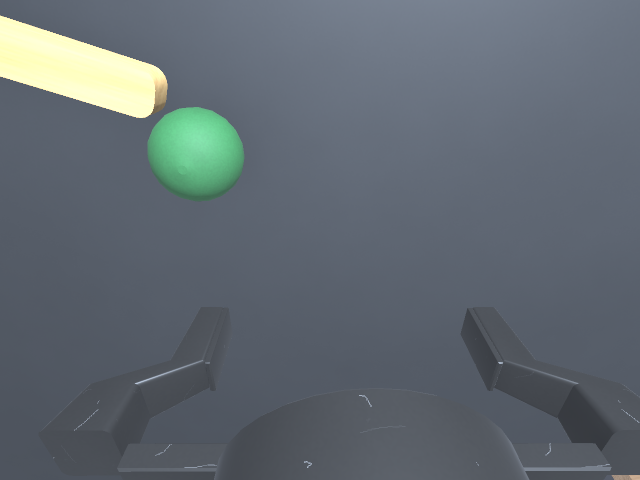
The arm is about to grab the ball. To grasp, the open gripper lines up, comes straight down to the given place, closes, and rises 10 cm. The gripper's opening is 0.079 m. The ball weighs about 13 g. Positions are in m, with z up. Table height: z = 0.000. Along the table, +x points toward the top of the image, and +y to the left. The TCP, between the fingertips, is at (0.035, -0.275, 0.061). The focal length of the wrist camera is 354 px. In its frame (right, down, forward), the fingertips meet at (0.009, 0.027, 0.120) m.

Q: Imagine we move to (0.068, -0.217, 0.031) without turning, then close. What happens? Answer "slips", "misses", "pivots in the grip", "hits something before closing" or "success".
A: slips

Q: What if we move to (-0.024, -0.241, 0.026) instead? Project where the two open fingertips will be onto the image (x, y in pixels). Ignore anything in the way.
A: (192, 361) and (349, 361)

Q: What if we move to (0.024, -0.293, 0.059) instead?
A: (286, 339) and (506, 339)

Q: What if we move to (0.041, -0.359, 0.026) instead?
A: (447, 251) and (635, 251)

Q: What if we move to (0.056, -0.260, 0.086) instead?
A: (136, 324) and (456, 325)

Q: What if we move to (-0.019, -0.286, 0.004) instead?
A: (285, 323) and (427, 323)

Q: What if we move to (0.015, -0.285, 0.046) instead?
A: (270, 331) and (465, 331)

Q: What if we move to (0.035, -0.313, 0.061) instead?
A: (342, 320) and (574, 320)
